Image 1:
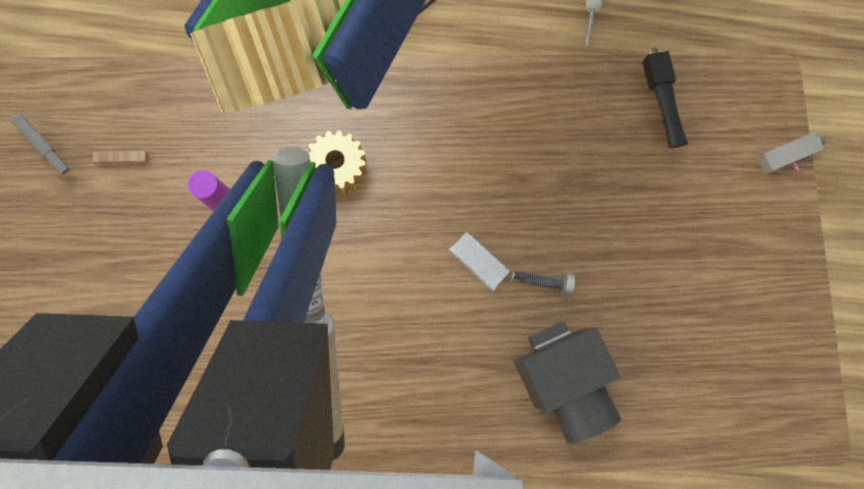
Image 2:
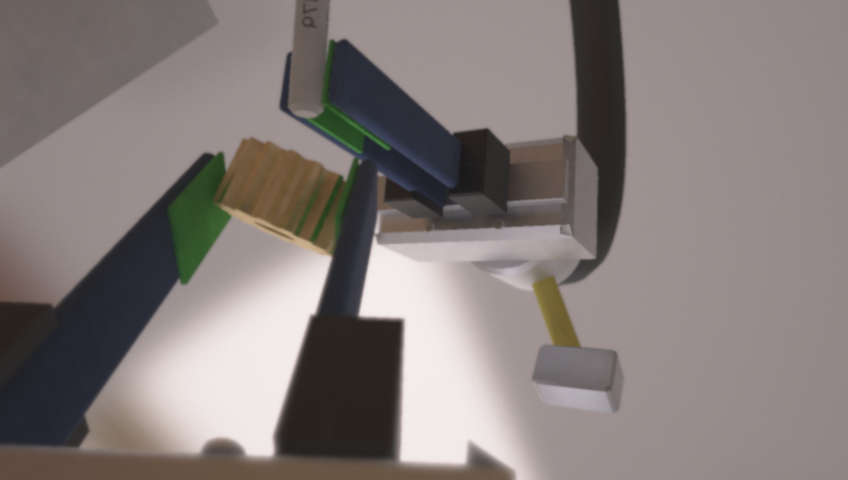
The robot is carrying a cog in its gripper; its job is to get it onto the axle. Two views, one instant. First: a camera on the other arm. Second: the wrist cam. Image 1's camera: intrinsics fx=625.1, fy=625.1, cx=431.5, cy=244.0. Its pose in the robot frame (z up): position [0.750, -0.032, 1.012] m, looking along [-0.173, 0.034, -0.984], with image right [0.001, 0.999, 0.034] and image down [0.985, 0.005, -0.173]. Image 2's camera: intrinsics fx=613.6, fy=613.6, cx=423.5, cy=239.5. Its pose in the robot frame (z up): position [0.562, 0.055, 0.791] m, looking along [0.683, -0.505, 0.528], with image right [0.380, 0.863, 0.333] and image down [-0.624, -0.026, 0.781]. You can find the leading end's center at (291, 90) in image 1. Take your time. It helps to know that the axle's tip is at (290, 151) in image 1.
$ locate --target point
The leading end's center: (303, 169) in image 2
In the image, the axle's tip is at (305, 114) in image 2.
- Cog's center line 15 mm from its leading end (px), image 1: (270, 31)
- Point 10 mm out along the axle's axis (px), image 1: (286, 116)
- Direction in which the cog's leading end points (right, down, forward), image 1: [0.26, 0.90, 0.36]
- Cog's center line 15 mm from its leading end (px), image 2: (281, 216)
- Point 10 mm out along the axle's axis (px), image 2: (303, 147)
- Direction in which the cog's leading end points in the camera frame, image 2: [0.39, -0.91, 0.16]
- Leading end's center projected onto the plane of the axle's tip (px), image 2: (307, 112)
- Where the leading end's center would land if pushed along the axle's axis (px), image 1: (297, 149)
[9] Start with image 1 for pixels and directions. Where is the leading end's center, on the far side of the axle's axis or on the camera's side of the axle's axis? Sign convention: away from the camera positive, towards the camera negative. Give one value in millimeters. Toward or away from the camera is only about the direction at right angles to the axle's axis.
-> +0.7
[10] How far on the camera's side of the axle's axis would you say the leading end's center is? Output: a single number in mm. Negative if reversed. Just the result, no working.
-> -0.7
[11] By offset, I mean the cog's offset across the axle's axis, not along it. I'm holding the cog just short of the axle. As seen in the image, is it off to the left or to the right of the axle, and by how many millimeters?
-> To the right, 1.9 mm
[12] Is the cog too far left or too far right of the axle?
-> right
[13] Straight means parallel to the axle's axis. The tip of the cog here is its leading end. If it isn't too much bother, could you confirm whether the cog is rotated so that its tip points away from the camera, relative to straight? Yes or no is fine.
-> No
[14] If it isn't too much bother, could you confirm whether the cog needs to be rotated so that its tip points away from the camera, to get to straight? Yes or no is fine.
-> Yes
